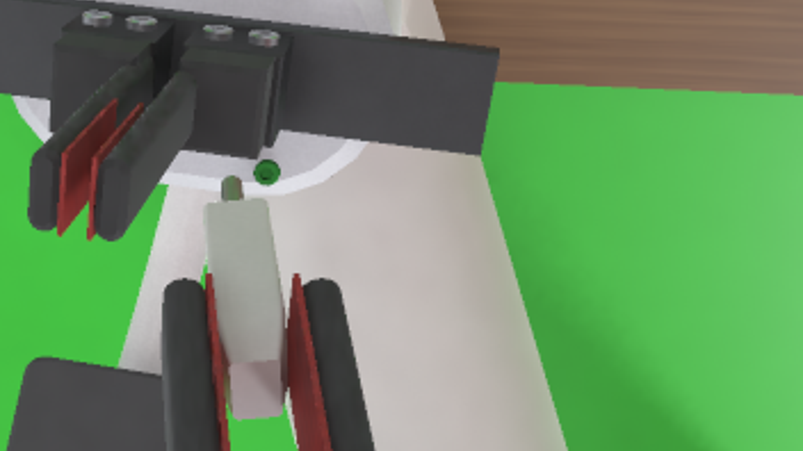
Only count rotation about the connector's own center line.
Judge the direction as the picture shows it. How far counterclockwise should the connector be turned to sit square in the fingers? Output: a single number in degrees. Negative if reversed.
-7

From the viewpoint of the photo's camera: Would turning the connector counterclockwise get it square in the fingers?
no

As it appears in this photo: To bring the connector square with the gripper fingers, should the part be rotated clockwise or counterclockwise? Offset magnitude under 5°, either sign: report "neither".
clockwise

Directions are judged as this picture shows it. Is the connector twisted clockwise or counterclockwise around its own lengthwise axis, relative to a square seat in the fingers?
counterclockwise
